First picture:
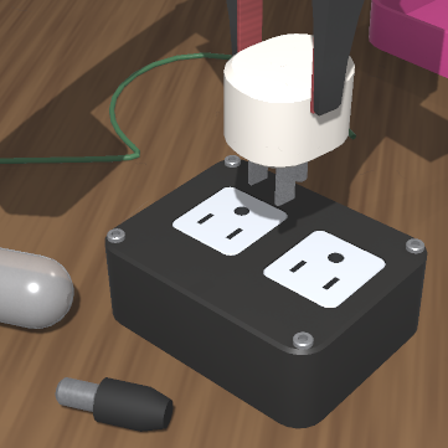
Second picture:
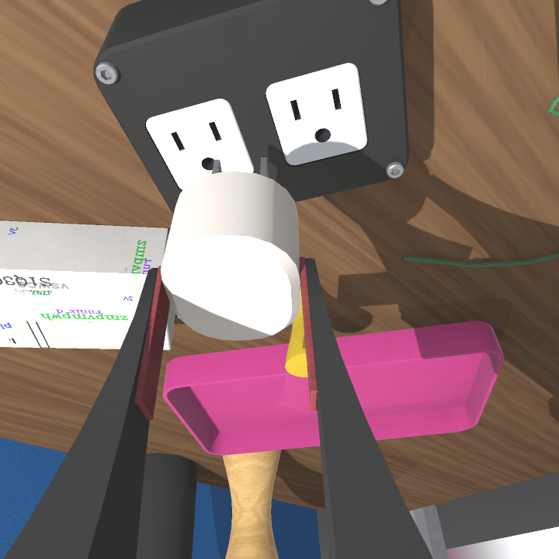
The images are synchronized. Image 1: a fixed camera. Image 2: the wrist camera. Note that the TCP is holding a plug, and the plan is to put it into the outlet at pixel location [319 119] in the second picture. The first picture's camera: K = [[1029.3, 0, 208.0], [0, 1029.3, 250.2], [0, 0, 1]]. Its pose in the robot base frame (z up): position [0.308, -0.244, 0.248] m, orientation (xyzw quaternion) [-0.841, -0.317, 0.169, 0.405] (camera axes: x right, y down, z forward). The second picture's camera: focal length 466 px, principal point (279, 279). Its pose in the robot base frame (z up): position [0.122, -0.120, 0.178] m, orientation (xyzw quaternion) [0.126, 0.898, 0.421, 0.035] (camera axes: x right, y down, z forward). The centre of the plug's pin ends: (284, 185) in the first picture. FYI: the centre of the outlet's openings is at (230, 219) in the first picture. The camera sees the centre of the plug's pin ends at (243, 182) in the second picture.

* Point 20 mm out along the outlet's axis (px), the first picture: (229, 168)
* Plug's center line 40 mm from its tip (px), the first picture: (289, 70)
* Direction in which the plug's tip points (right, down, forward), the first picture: [0.01, 0.76, 0.66]
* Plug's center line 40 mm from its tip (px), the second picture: (233, 291)
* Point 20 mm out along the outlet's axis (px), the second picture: (326, 157)
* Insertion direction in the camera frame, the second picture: [-0.04, -0.76, 0.64]
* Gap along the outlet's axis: 25.0 mm
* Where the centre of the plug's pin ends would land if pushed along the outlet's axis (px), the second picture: (244, 133)
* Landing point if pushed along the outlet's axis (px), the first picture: (282, 250)

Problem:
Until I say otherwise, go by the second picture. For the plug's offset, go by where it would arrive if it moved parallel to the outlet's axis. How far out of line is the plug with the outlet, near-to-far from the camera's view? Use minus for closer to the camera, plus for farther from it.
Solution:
+2.3 mm

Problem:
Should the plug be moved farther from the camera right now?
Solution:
No

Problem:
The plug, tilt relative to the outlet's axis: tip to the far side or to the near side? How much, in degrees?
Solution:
Far side, 1°

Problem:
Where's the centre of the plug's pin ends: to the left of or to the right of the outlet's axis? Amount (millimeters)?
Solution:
Left, 23.9 mm

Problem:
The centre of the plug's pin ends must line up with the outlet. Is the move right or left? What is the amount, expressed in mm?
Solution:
Right, 23.9 mm

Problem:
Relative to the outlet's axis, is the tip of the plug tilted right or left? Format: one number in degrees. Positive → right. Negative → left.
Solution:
3

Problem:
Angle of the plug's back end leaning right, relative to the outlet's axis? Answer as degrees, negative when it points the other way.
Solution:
-3

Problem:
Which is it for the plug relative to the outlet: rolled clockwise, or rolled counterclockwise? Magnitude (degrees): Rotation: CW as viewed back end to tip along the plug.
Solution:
Clockwise, 12°

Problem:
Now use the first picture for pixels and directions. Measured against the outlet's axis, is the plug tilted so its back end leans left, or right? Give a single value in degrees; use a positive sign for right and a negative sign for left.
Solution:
1

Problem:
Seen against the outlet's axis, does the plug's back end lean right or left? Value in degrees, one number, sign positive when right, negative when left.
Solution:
1
